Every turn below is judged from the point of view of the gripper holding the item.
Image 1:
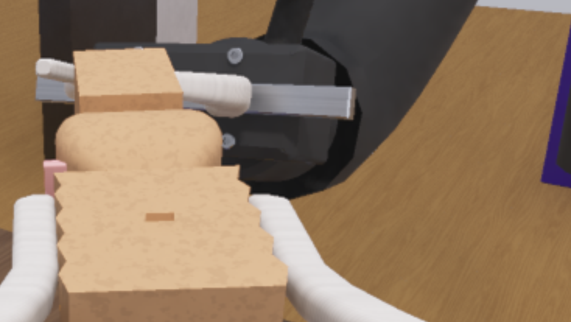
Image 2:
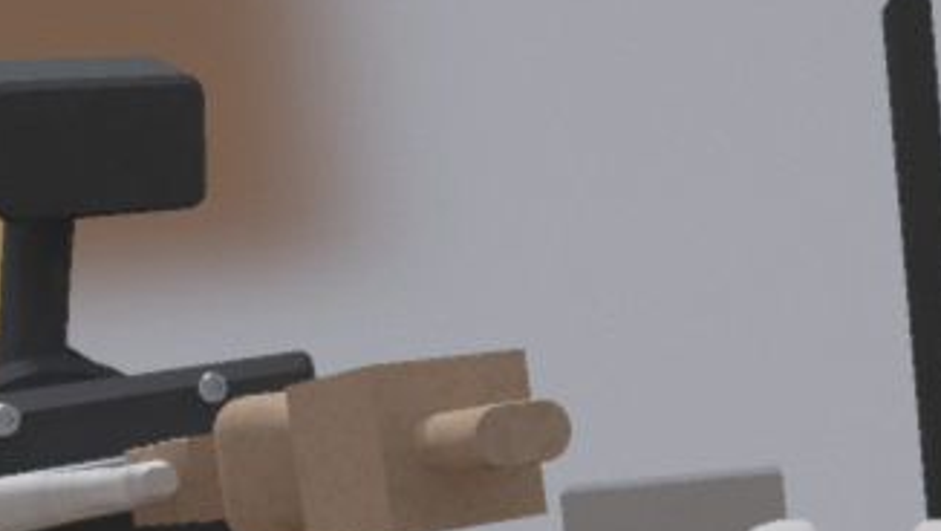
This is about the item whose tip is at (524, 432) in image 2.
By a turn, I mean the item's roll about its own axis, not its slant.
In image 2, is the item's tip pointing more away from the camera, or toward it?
Toward
